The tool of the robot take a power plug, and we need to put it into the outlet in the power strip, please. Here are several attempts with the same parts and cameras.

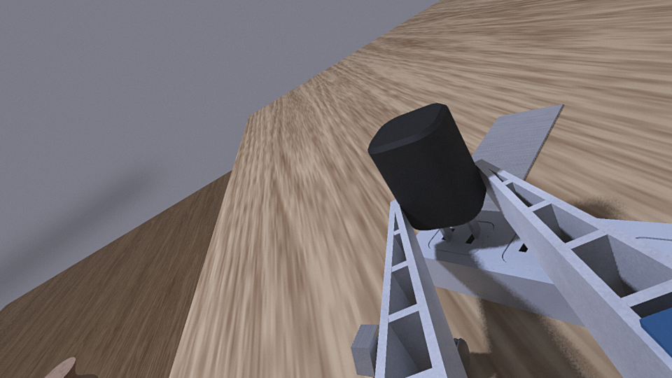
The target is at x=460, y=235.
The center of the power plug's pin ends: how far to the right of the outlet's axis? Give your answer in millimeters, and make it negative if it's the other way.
+1.4
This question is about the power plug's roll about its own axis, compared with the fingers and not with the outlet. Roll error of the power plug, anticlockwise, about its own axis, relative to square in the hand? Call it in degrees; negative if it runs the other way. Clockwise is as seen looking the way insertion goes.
-28
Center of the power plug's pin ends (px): x=464, y=236
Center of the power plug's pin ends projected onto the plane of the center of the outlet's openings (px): x=464, y=237
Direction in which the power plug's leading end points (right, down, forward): [0.51, 0.78, 0.37]

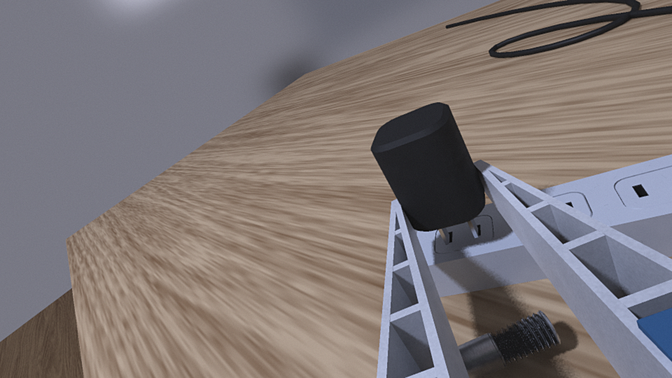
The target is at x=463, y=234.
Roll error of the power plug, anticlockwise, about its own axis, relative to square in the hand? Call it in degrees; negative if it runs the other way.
-17
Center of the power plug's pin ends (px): x=462, y=237
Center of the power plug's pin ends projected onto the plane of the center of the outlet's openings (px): x=463, y=240
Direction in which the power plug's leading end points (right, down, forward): [0.48, 0.79, 0.38]

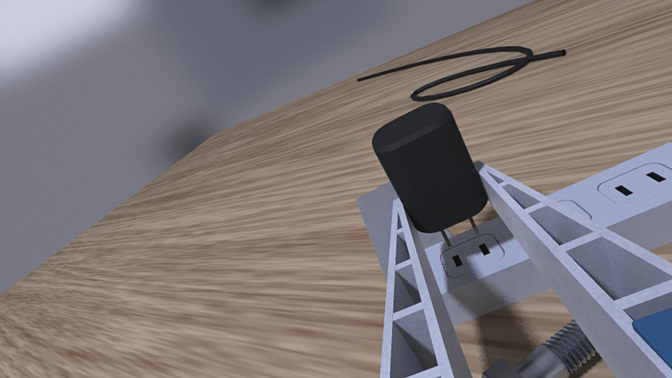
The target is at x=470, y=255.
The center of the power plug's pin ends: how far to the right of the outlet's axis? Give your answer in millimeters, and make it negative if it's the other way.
0.0
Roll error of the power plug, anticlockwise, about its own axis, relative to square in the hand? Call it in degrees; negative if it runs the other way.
0
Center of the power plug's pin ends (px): x=462, y=237
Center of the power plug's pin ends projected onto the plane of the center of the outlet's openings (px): x=470, y=255
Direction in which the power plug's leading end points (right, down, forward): [0.48, 0.79, 0.38]

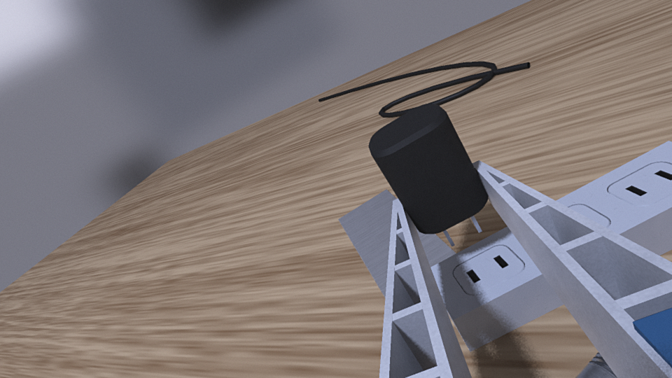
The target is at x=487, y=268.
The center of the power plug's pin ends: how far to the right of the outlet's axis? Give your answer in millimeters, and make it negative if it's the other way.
-2.5
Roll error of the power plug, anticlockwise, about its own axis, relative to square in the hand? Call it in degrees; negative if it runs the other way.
+2
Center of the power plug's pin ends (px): x=464, y=235
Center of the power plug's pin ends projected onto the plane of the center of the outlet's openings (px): x=472, y=252
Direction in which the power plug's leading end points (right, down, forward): [0.53, 0.76, 0.37]

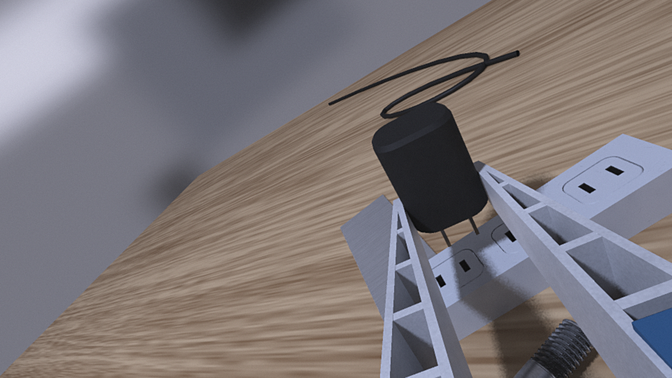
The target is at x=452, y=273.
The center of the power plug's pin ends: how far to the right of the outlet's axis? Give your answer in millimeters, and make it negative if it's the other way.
+12.7
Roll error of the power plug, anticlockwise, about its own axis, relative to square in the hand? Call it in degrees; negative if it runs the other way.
0
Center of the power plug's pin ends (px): x=462, y=237
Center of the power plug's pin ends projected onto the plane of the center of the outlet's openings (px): x=475, y=256
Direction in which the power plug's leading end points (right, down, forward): [0.48, 0.79, 0.38]

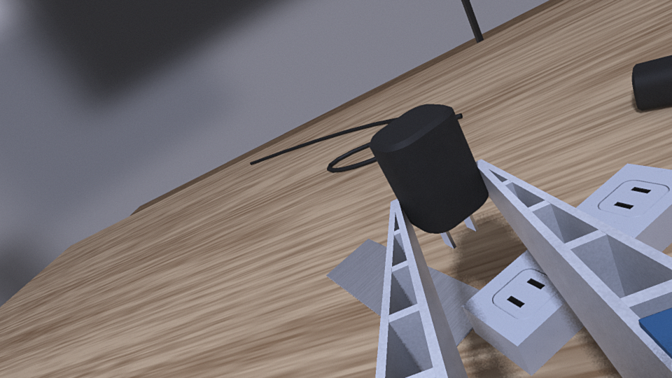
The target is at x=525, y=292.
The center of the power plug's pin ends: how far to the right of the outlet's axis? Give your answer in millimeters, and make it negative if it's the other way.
-14.8
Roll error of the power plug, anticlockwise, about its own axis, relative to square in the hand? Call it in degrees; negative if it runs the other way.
+23
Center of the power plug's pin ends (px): x=462, y=237
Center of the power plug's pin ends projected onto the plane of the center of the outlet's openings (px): x=489, y=293
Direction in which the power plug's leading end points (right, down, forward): [0.48, 0.79, 0.38]

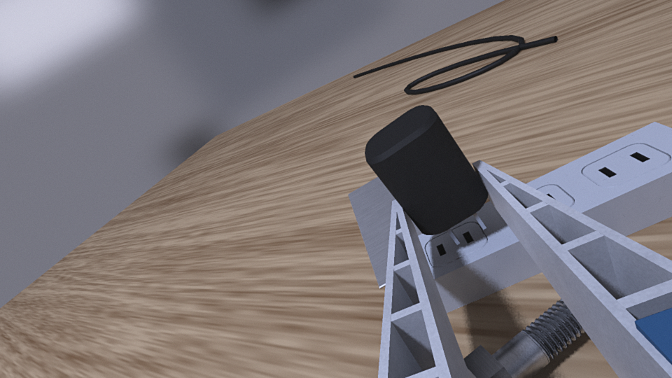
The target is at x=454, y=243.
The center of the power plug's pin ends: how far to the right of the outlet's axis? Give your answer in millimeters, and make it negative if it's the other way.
+7.8
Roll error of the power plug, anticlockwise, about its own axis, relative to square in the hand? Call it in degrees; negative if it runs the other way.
0
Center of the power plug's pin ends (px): x=469, y=233
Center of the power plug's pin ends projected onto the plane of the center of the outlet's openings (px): x=471, y=235
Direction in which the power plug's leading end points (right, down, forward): [0.60, 0.72, 0.34]
